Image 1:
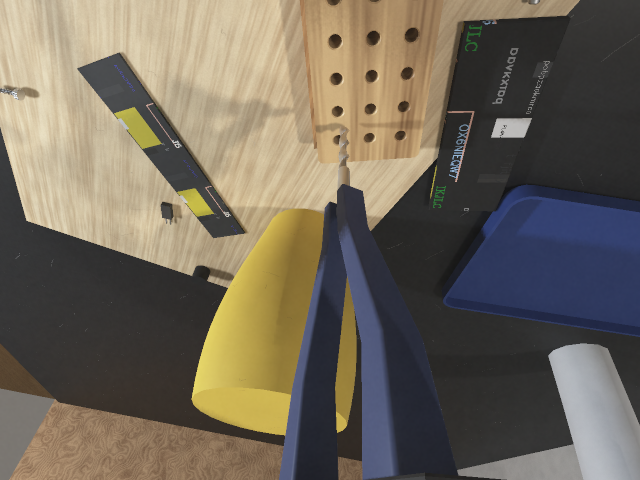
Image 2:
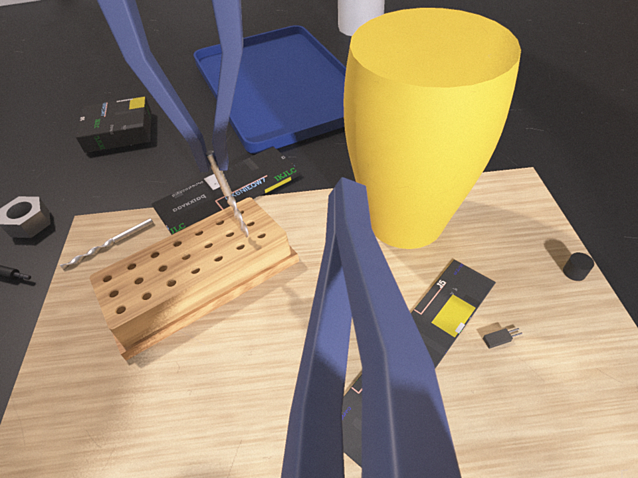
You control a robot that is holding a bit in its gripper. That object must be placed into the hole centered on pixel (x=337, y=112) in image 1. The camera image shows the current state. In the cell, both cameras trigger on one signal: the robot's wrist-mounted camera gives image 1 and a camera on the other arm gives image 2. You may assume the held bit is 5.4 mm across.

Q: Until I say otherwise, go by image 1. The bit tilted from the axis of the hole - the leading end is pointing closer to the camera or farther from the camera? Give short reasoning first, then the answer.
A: If it were straight, the bit would be seen about 32° from end-on
It's seen about 26° from end-on
Its rear end leans 32 - 26 = 6° closer to the camera, so its leading end points farther from the camera
=> farther
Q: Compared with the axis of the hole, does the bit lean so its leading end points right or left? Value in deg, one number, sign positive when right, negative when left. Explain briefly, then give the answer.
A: Leading end at [344, 128]
50 mm back along its center line: [343, 180]
If it were straight, that would be at [351, 188]
The difference has a component of 6.5 px left
At about 2.21 px/mm, that's 6.5 / 2.21 = 2.9 mm
Its rear end leans asin(2.9 / 50) = 3° that way, so its leading end points right
=> 3
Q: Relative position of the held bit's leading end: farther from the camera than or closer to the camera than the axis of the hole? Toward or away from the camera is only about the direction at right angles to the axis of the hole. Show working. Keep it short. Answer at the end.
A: Image 1: leading end at [344, 128], hole at [337, 112]
Image 2: leading end at [246, 235], hole at [240, 246]
Let g be the gap along the axis, d the offset away from image 1's camera, and s the offset to the right in image 1
s ≈ 2.7 mm
In image 1 it looks 9.1 mm out along the axis: 0.49 g + 0.87 d - 0.01 s = 9.1
In image 2 it looks 6.2 mm out along the axis: 0.75 g + 0.2 d + 0.63 s = 6.2
Solving: g = 3.8 mm, d = 8.4 mm
=> farther
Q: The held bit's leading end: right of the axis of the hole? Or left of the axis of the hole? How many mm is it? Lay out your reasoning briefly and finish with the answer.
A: Leading end at [344, 128], hole at [337, 112]
Gap along the axis ≈ 3.8 mm
Pushed straight in, it lands at [344, 125]
Its miss has a component of 5.0 px right
Scale that way ≈ 1.83 px/mm
Offset = 5.0 / 1.83 = 2.7 mm
=> 2.7 mm right
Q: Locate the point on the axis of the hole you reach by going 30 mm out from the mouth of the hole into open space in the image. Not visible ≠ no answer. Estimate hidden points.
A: [340, 144]
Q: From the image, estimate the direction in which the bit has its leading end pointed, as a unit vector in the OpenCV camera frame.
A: [0.06, -0.68, 0.73]
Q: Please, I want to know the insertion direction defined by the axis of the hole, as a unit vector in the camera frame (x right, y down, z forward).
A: [-0.02, -0.75, 0.66]
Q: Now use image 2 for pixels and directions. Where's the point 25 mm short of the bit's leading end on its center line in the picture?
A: [236, 211]
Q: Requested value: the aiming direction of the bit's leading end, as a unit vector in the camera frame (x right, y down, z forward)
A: [0.16, 0.63, 0.76]
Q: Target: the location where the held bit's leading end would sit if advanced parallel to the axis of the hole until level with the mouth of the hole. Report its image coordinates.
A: [247, 238]
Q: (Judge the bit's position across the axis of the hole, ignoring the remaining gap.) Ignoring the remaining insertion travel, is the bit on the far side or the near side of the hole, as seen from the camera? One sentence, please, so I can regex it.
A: It is on the far side.
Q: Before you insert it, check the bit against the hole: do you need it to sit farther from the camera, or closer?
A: Closer
